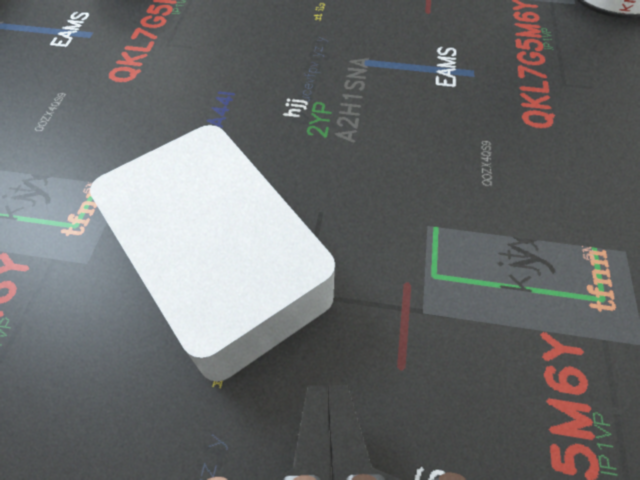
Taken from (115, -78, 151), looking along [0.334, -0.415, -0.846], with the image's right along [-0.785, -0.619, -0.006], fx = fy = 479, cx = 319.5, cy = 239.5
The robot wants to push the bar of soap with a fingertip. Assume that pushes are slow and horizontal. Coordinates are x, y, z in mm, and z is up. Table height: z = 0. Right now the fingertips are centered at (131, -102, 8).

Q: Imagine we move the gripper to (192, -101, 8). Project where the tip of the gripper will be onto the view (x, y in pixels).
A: (180, 303)

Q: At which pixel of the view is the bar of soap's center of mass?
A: (213, 242)

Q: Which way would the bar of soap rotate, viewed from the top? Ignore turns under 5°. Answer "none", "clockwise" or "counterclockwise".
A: clockwise
